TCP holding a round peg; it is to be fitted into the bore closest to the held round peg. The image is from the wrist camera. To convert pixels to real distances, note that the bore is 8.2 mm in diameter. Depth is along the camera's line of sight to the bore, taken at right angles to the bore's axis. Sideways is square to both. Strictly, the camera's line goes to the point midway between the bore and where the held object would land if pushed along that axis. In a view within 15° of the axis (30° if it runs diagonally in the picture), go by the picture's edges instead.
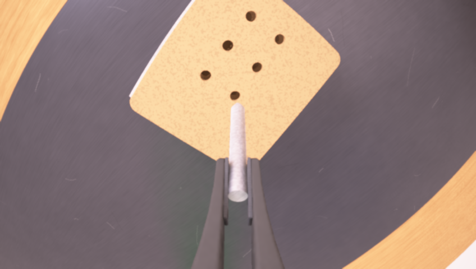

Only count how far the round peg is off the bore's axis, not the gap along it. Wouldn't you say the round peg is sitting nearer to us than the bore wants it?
Yes
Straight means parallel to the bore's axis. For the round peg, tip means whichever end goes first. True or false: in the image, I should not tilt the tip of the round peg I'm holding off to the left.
False
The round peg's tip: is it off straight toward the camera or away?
Toward, by 12.5°.
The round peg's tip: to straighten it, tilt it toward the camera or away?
Away, by 12.5°.
